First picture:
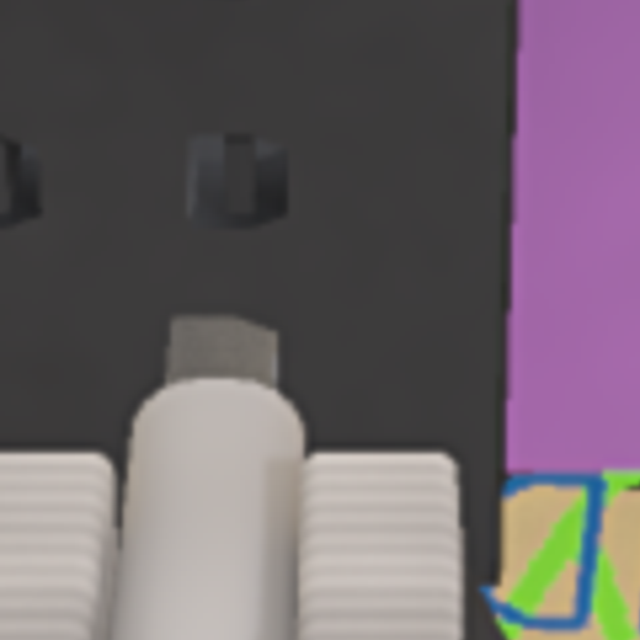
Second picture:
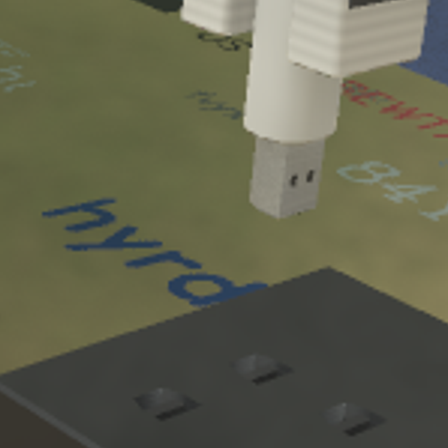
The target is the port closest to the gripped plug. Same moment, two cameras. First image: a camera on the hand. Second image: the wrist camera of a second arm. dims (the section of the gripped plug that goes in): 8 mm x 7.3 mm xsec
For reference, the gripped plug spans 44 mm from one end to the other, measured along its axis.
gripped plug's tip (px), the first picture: (225, 364)
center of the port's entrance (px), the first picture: (238, 182)
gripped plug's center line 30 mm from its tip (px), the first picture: (207, 618)
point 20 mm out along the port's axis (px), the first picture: (229, 311)
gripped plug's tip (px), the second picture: (279, 206)
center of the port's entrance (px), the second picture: (259, 368)
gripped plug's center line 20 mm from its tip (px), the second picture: (295, 77)
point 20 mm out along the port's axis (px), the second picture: (273, 251)
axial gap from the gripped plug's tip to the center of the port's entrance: 27.4 mm
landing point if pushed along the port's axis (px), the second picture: (259, 368)
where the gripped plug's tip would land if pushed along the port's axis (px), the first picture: (238, 183)
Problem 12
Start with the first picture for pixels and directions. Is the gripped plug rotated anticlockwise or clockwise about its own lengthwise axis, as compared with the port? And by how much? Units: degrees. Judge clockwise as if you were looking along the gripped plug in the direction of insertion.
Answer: 0.0°
